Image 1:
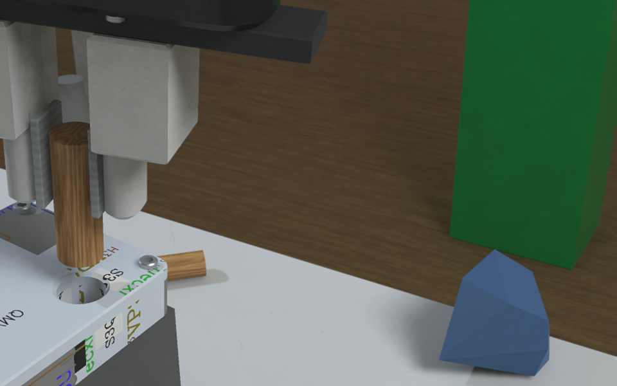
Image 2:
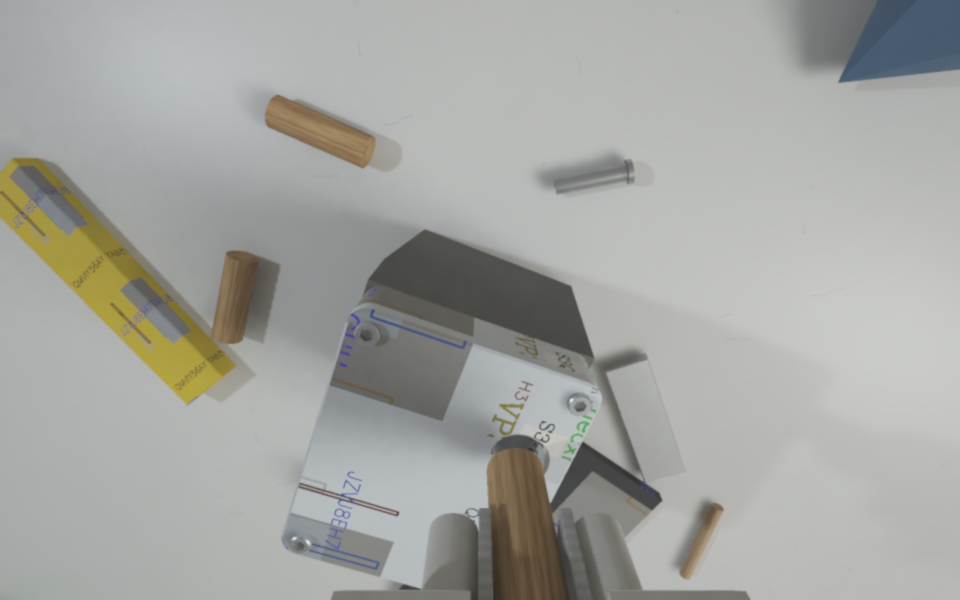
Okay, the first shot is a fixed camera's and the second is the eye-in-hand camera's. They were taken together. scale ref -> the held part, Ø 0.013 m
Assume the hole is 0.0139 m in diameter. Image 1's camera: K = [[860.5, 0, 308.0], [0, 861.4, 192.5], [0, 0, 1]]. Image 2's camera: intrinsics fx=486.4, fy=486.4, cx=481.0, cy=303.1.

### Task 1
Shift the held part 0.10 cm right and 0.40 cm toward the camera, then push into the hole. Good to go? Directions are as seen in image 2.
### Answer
Not yet. That move goes the wrong way. Tilt the held part's tail end 3 degrees toward the camera, pivoting on its tip. Move the held part 0.10 cm right and 0.40 cm away from the camera. Then guide it straight in.
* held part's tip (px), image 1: [80, 253]
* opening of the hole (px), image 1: [81, 287]
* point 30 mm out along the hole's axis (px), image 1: [76, 196]
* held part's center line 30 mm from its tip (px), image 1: [76, 163]
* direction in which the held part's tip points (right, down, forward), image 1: [-0.10, 0.84, 0.53]
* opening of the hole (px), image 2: [517, 460]
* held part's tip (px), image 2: [514, 470]
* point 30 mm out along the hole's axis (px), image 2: [528, 559]
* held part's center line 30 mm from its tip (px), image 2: [529, 590]
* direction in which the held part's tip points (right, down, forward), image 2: [-0.02, -0.37, 0.93]
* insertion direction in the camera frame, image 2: [0.00, -0.33, 0.94]
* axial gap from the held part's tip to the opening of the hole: 0.87 cm
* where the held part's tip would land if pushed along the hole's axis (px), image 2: [512, 447]
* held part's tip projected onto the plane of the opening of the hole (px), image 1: [81, 278]

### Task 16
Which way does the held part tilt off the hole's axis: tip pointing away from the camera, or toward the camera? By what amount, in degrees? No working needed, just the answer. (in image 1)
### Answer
away, 3 degrees

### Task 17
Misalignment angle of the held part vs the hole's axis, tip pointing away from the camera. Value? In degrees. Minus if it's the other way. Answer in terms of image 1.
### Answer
+3
